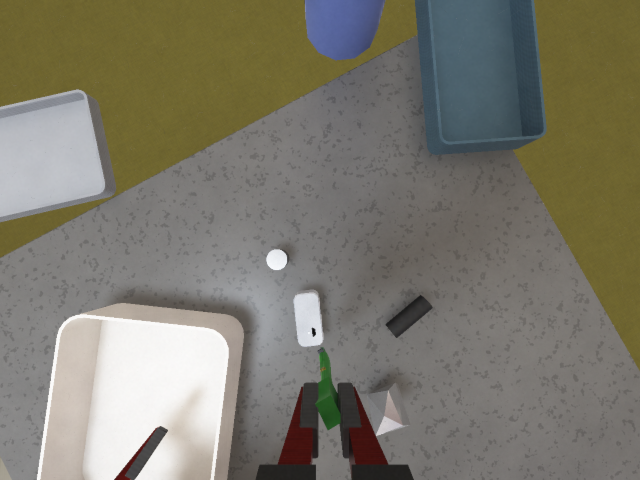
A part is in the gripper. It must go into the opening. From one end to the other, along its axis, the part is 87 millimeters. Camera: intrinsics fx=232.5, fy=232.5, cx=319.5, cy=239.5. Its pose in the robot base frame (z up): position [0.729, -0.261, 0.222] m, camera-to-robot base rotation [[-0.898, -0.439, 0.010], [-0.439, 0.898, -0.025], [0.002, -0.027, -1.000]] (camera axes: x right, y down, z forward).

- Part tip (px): (323, 350)
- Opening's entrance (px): (313, 332)
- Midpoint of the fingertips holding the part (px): (328, 394)
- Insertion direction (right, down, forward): [0.00, 0.03, 1.00]
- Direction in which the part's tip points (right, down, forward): [-0.01, 0.16, 0.99]
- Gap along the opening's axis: 22 mm
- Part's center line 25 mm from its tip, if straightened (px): (324, 366)
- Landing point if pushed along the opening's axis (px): (323, 339)
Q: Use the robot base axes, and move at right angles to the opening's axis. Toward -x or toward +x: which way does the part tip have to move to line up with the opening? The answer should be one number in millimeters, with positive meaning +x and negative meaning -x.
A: 11
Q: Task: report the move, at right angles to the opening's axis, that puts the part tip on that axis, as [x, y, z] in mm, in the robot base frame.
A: [10.6, -2.2, 0.0]
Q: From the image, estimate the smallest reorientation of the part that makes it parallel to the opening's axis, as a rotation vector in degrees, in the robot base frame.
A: [-7, -3, 0]
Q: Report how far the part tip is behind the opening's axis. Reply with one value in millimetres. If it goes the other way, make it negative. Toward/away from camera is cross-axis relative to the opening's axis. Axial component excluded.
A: 7
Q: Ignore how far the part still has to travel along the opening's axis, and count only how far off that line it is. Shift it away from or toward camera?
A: Toward
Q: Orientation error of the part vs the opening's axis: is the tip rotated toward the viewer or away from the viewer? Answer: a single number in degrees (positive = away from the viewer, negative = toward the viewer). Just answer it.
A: 8
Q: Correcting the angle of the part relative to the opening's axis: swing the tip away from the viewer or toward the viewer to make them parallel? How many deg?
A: 8° toward
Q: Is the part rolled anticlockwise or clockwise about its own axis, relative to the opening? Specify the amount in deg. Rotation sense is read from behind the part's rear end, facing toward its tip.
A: Hard to tell from this view: probably between 3° anticlockwise and 33° anticlockwise. I'd look again from closer, or from another side.
